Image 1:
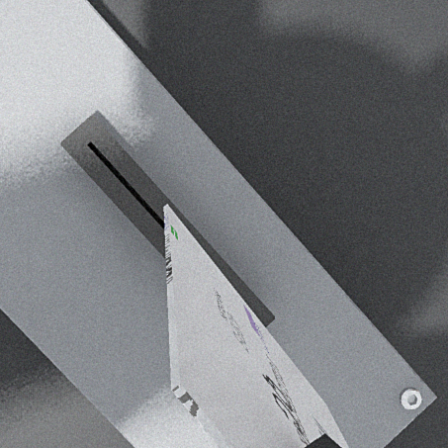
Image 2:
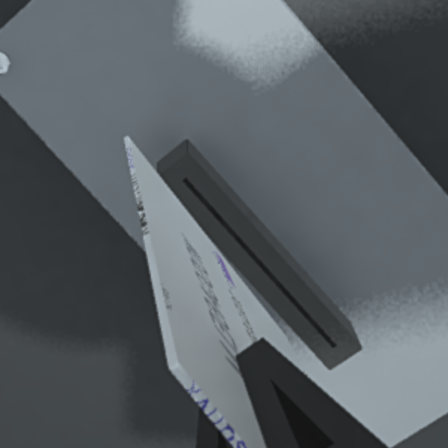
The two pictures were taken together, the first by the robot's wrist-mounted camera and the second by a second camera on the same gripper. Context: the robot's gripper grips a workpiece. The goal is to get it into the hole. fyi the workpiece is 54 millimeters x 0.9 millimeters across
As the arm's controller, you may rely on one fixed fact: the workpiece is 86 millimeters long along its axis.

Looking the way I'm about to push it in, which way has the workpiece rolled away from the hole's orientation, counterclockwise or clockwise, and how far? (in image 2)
Clockwise, 4°.
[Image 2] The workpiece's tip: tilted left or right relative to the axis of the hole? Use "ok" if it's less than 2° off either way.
left
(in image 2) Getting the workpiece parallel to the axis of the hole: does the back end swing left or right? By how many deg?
left, 7°
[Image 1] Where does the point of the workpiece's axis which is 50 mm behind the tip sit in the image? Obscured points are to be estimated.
[293, 423]
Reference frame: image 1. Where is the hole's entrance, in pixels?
[170, 232]
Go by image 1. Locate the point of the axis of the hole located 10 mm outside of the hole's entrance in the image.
[176, 238]
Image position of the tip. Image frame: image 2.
[206, 238]
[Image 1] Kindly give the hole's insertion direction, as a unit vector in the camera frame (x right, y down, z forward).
[-0.10, -0.06, 0.99]
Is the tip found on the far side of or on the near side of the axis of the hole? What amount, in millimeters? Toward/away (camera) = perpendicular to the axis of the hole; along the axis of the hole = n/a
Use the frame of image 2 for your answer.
near side, 16.4 mm
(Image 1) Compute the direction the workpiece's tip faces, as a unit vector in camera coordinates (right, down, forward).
[0.00, -0.15, 0.99]
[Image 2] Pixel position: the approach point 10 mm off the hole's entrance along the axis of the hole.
[266, 286]
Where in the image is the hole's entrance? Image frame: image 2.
[261, 264]
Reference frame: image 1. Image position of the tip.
[246, 307]
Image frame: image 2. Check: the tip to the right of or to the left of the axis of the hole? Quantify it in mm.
left, 10.3 mm
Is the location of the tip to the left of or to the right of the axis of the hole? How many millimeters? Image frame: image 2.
left, 10.3 mm
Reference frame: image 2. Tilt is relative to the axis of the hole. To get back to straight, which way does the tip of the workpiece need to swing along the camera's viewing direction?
Toward the camera
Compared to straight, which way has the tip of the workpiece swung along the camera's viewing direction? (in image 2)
Away from the camera
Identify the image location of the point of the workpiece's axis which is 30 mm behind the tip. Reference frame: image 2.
[235, 304]
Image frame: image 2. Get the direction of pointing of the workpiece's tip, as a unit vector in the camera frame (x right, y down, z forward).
[0.00, -0.15, 0.99]
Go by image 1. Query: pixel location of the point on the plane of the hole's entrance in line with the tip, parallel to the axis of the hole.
[230, 291]
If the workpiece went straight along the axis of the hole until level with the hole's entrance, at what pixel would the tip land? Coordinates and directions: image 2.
[202, 206]
